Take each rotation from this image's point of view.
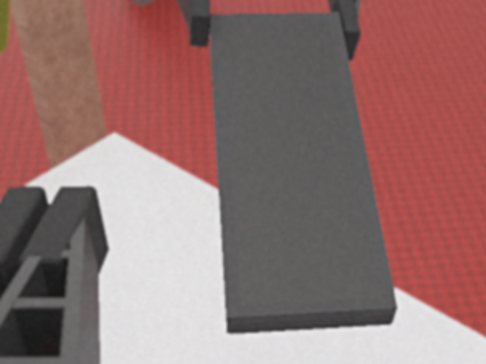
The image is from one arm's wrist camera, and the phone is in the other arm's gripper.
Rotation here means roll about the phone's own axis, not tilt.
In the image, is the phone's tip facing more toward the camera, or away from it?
Toward

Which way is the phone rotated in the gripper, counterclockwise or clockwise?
Counterclockwise
